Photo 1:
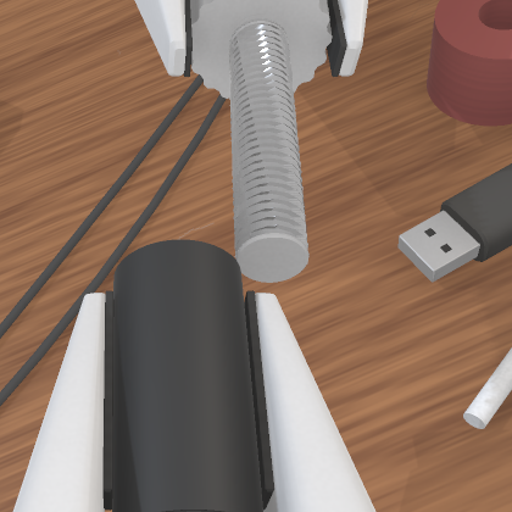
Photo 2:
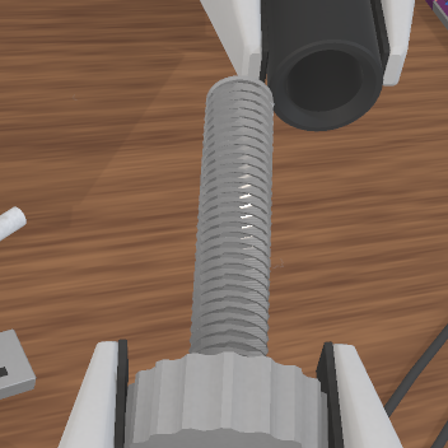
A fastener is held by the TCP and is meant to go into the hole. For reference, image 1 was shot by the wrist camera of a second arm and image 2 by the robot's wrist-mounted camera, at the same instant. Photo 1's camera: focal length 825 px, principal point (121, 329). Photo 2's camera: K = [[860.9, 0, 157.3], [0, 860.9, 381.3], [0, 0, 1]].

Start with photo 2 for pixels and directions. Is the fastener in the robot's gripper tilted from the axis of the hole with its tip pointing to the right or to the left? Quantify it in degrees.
4° right
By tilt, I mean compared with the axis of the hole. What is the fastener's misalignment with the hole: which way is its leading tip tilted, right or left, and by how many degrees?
Right, 4 degrees
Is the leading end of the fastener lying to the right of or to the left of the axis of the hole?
Left
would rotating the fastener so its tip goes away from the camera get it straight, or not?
yes
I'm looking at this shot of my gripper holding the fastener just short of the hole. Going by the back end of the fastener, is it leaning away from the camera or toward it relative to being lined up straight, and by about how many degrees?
Away from the camera, 4°
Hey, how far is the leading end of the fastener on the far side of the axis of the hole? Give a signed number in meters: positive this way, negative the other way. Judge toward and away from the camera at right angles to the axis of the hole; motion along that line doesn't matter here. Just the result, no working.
-0.0031
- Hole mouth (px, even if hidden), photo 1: (177, 276)
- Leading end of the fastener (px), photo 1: (272, 260)
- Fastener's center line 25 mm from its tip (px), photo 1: (265, 154)
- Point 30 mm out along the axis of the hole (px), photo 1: (171, 137)
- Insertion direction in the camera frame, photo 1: [0.00, 0.85, -0.52]
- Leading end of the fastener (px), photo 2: (239, 99)
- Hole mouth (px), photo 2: (325, 89)
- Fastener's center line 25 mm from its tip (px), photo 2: (234, 215)
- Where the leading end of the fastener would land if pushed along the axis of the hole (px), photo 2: (239, 87)
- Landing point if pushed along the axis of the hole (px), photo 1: (273, 275)
